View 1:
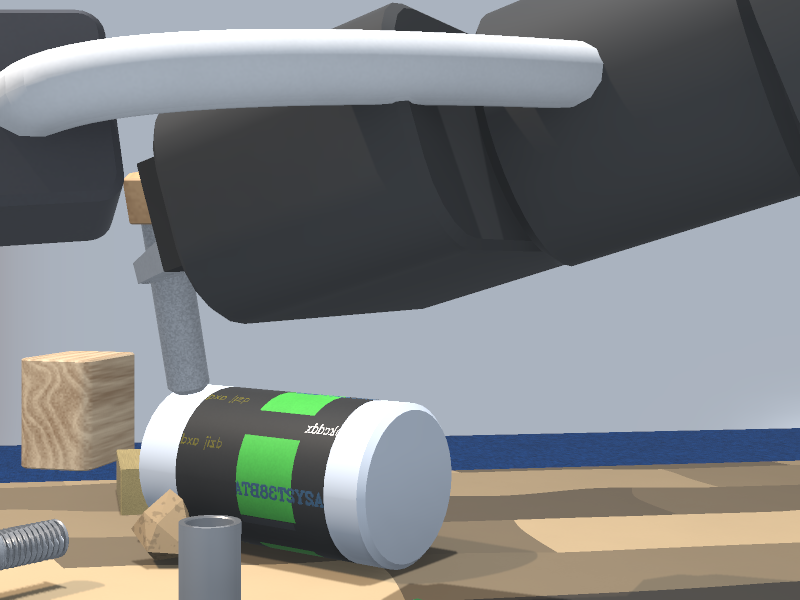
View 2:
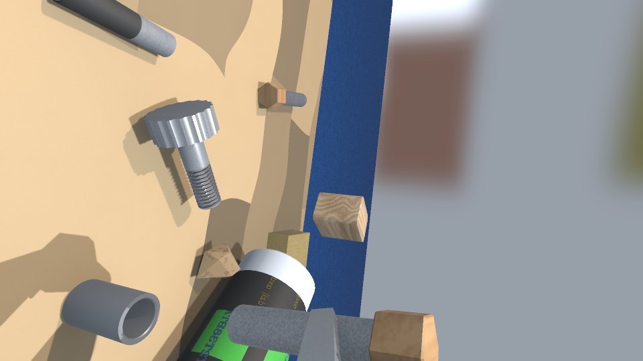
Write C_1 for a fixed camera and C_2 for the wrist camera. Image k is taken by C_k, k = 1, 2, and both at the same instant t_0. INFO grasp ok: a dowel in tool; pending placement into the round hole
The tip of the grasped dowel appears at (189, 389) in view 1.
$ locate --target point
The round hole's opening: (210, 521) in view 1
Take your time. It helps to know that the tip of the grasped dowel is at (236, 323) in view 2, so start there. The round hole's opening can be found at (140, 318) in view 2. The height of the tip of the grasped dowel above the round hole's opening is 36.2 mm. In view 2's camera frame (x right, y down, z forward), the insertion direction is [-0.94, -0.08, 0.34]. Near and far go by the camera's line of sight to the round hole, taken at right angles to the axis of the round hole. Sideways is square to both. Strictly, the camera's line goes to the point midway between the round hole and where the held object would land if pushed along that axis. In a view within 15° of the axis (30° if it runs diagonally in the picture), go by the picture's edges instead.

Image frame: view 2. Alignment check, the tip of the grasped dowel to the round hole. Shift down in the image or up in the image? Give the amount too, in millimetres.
down, 7 mm
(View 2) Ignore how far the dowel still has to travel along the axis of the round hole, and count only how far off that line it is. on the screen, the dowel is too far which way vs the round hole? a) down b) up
b
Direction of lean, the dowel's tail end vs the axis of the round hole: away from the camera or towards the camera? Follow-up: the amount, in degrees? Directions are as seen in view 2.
towards, 14°
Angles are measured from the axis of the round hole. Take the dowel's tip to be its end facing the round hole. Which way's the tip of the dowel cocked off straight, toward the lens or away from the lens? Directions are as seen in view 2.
Away
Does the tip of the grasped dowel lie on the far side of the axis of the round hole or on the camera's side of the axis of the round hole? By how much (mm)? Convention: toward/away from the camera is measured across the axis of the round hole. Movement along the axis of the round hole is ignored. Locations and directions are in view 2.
far side, 1 mm
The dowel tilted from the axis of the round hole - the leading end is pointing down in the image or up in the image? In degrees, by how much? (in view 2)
down, 4°
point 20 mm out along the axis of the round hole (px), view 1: (210, 449)
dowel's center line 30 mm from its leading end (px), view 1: (173, 285)
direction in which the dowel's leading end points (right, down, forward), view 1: [0.10, 0.96, 0.26]
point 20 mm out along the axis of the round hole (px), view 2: (186, 332)
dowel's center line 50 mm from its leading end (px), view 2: (385, 345)
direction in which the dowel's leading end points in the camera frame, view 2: [-0.87, 0.11, 0.49]
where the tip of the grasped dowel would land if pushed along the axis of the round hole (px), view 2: (151, 300)
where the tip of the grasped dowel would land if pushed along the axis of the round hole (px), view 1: (189, 519)
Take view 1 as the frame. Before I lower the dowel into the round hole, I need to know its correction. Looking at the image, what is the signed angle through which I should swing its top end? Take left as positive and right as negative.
-8°
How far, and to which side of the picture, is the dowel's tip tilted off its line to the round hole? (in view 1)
8° to the right
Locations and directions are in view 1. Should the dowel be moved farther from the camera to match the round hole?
No
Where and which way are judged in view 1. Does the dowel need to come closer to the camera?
Yes.
